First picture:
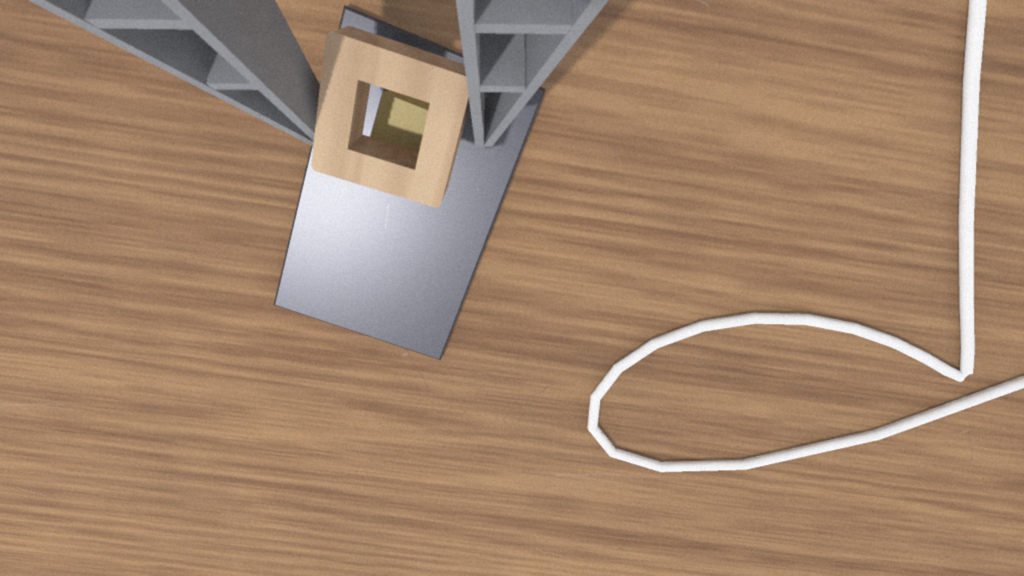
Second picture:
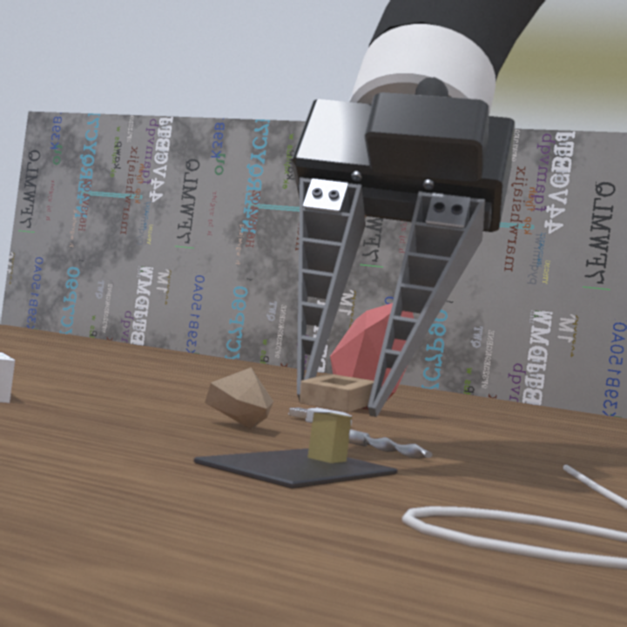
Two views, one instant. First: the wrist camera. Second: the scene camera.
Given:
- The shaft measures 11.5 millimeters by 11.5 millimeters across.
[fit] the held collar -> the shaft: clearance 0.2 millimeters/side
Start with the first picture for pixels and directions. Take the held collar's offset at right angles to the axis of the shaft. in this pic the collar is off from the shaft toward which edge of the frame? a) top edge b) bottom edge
a

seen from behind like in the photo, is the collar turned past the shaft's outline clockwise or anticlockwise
anticlockwise

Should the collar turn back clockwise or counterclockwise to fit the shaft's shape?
clockwise

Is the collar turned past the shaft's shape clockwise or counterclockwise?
counterclockwise

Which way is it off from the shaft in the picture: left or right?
Right

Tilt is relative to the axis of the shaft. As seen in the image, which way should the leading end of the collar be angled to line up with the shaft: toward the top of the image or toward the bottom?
bottom

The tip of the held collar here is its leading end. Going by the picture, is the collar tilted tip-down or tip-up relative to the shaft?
tip-up

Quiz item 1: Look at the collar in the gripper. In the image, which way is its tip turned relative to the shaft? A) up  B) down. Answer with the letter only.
A

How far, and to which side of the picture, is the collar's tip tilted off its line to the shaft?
3° to the right

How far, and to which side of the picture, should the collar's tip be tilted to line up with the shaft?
3° to the left

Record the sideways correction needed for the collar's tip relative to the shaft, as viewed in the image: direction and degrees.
Left, 3°

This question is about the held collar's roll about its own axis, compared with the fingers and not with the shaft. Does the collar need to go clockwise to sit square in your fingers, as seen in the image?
No

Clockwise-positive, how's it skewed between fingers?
+16°

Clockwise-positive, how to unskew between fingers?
-16°
